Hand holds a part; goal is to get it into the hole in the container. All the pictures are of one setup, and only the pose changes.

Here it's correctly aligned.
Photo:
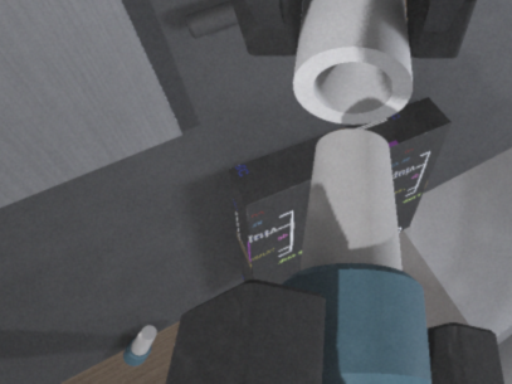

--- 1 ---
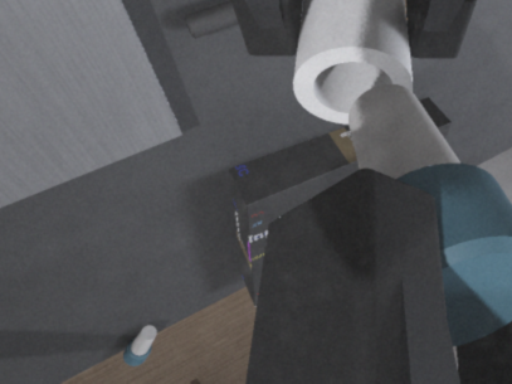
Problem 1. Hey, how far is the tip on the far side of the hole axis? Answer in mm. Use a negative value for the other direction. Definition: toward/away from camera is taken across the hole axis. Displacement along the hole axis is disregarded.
-3.1

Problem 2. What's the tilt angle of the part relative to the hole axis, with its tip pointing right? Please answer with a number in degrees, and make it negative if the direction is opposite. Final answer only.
-13
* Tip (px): (383, 114)
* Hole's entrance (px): (353, 89)
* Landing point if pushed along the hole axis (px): (382, 76)
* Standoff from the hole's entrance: 7.6 mm

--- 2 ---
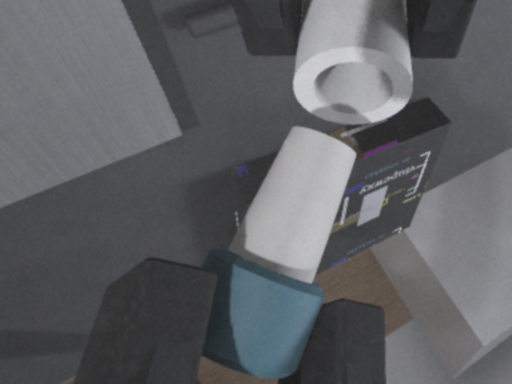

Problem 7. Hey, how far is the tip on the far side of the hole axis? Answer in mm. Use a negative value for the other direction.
2.3

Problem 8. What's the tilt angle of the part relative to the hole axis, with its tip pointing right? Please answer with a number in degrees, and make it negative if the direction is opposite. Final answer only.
20
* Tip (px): (323, 142)
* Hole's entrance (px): (353, 89)
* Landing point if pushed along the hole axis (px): (326, 97)
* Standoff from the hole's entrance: 9.1 mm

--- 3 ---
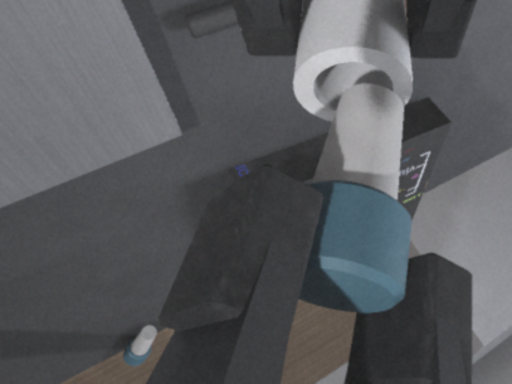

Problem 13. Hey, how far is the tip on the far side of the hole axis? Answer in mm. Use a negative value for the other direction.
3.0

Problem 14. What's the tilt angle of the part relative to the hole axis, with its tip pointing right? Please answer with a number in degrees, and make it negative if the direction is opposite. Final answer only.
10
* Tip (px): (371, 105)
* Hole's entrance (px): (353, 89)
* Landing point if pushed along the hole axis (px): (371, 100)
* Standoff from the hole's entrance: 1.1 mm
